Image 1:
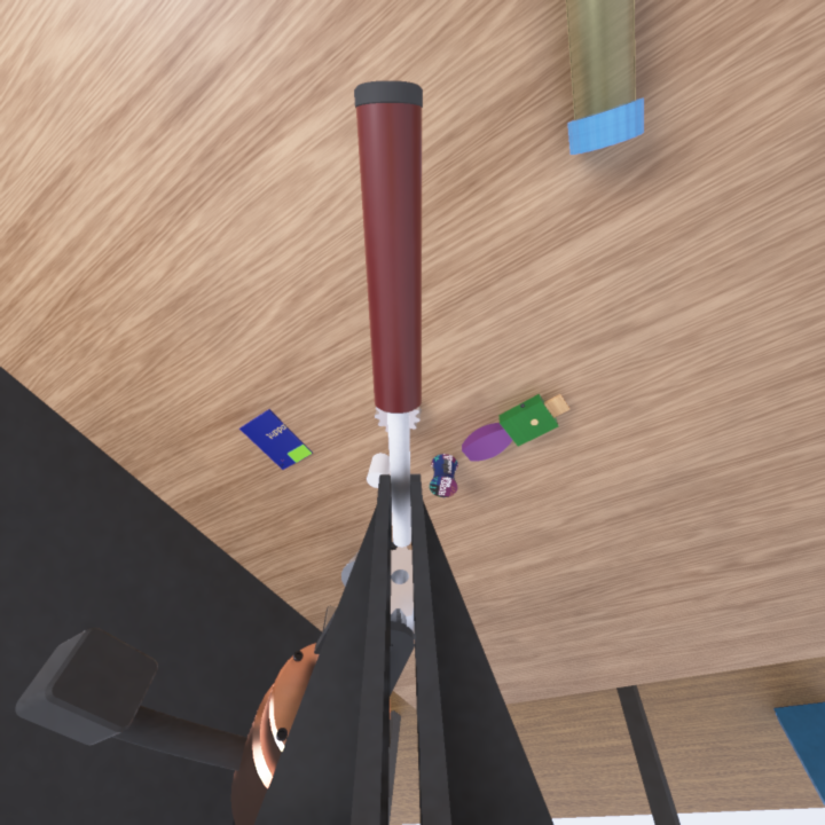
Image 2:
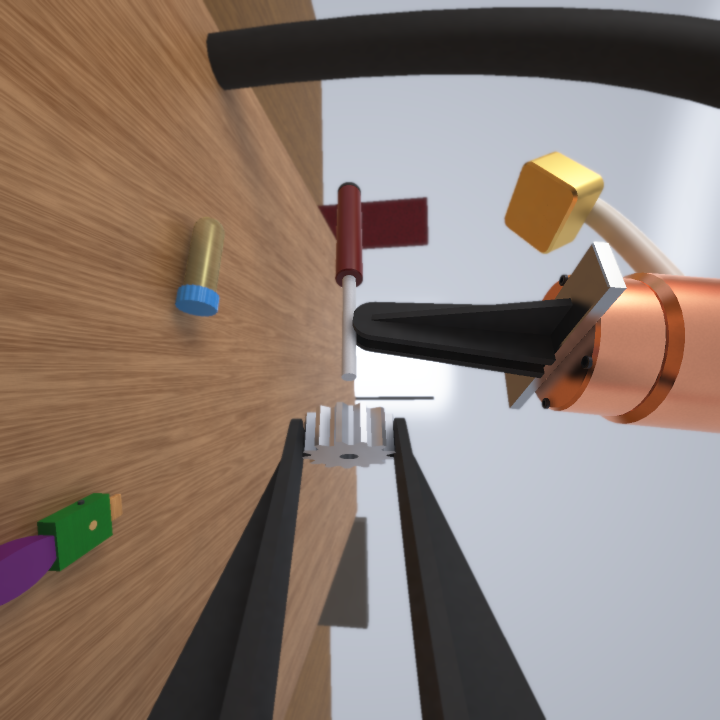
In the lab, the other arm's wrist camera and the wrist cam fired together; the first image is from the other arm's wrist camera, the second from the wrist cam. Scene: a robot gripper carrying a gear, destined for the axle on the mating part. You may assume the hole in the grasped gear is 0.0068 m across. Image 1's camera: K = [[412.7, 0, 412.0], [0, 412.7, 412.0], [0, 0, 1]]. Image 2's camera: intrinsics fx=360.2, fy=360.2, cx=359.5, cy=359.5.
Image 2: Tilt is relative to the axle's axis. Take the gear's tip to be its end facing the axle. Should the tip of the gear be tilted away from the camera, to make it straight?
Yes

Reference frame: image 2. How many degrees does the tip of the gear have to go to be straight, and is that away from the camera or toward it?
2°, away from the camera

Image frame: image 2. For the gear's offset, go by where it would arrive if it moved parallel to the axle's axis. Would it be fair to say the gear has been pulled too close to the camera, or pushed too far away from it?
pulled

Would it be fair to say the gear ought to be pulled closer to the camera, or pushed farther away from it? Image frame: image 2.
pushed
